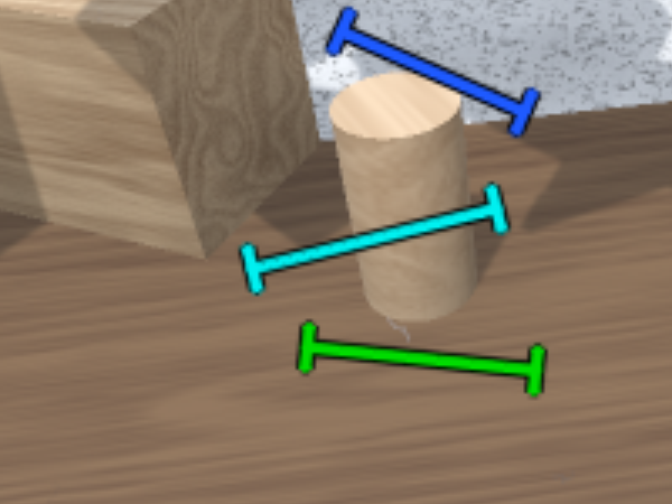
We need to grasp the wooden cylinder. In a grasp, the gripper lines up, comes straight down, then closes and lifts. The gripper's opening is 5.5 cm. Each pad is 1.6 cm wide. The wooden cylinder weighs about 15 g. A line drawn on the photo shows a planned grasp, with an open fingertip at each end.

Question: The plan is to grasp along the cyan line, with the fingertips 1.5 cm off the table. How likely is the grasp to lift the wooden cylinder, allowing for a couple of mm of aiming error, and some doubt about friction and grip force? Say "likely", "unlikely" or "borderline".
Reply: likely
